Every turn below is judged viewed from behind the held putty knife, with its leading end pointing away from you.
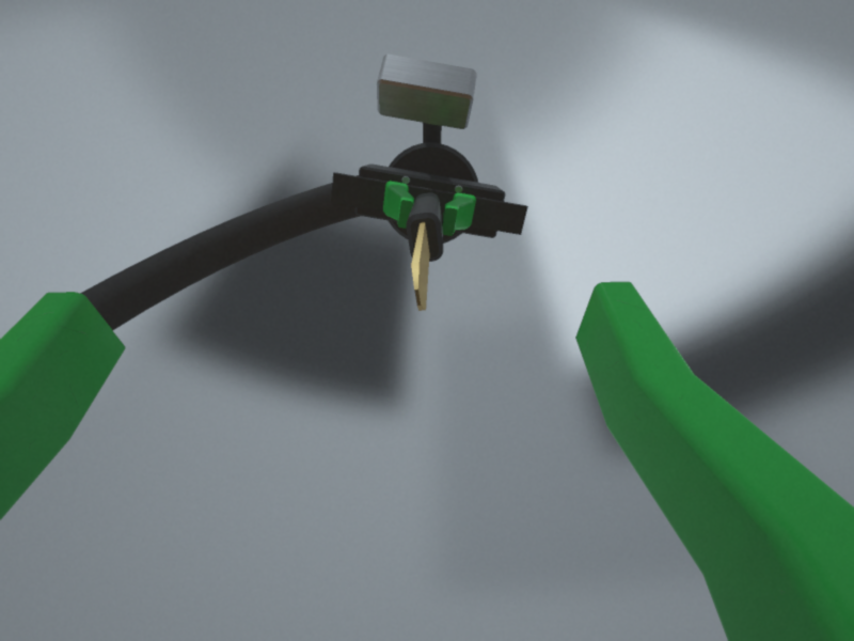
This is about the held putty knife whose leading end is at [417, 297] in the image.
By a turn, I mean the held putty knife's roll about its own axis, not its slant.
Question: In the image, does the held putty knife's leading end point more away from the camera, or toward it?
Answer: Toward

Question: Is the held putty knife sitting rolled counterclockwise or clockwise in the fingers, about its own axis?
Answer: Clockwise
